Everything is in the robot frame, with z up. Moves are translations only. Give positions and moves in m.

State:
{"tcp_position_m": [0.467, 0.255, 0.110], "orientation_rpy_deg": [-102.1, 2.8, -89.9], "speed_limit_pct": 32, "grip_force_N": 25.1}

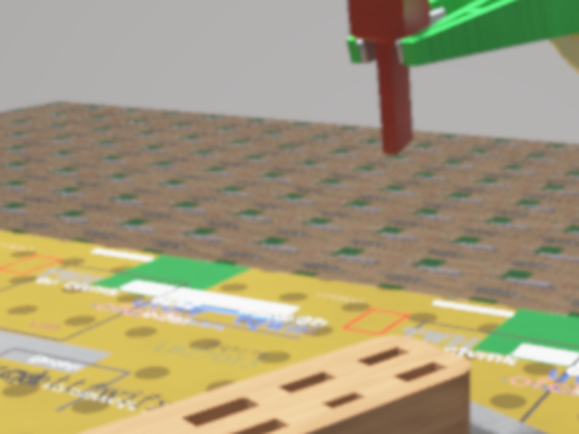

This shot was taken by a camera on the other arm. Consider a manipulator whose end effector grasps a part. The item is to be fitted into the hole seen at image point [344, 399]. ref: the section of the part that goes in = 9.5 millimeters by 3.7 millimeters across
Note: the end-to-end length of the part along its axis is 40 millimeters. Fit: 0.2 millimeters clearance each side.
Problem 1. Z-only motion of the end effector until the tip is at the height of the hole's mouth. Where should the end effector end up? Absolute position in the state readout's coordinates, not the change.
[0.467, 0.255, 0.057]

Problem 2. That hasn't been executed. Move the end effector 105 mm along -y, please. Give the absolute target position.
[0.467, 0.150, 0.110]
